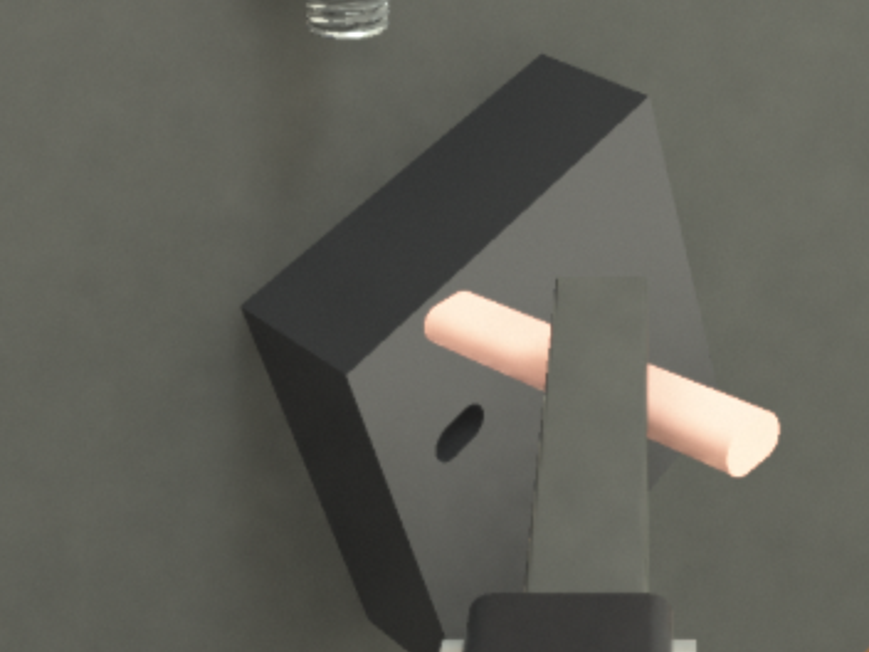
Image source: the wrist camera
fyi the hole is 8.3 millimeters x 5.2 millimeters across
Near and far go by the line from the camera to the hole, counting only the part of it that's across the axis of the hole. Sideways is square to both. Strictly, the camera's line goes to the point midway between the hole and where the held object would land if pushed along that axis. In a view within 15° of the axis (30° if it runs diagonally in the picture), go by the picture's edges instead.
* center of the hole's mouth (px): [460, 432]
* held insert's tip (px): [450, 316]
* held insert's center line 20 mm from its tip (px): [566, 365]
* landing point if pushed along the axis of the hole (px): [399, 287]
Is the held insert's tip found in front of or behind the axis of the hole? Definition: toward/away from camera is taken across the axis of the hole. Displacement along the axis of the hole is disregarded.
in front
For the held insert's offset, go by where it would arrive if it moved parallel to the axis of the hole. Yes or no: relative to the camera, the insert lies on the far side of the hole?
No
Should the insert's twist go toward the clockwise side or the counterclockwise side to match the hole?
counterclockwise
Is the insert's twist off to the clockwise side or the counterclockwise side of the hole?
clockwise
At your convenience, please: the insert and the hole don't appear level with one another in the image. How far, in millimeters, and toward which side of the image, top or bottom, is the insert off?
Toward the top, 10.4 mm
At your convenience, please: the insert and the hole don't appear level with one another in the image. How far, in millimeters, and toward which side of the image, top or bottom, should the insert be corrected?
Toward the bottom, 10.4 mm
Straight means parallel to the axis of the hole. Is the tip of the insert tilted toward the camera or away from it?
away
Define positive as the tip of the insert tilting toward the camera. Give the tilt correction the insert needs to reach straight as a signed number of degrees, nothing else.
9
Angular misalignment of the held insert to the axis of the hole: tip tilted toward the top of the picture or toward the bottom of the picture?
down
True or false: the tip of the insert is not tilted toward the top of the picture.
True
